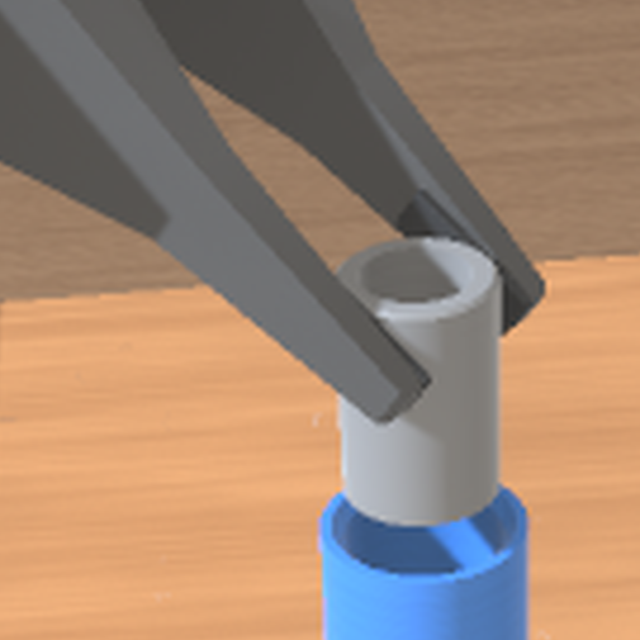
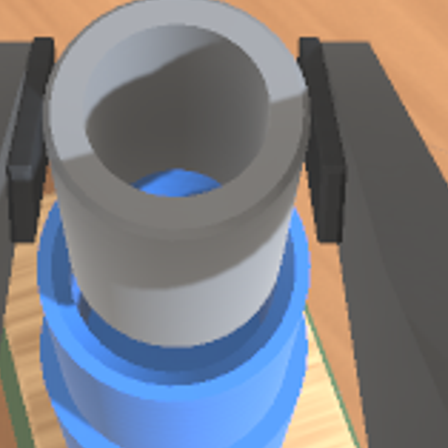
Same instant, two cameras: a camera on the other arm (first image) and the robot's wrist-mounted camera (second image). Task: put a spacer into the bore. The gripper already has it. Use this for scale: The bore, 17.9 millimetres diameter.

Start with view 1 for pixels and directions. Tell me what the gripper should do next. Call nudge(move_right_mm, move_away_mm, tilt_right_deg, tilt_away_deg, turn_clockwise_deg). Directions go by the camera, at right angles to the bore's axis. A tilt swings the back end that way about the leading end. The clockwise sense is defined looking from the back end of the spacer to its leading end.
nudge(0.1, 0.2, 0, 0, 0)
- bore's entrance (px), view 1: (423, 522)
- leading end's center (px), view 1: (421, 482)
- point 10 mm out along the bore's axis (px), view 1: (421, 447)
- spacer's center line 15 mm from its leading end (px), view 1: (418, 364)
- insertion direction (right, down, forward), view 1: [0.04, 0.81, 0.59]
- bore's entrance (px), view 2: (173, 261)
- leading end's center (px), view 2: (175, 239)
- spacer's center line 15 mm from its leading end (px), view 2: (176, 170)
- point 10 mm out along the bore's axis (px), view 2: (173, 221)
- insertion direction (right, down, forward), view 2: [0.00, 0.50, 0.86]
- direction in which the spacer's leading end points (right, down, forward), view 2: [0.00, 0.50, 0.86]
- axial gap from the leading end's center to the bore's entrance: 6 mm
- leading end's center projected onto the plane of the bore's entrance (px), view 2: (175, 261)
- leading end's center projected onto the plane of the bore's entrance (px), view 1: (422, 523)
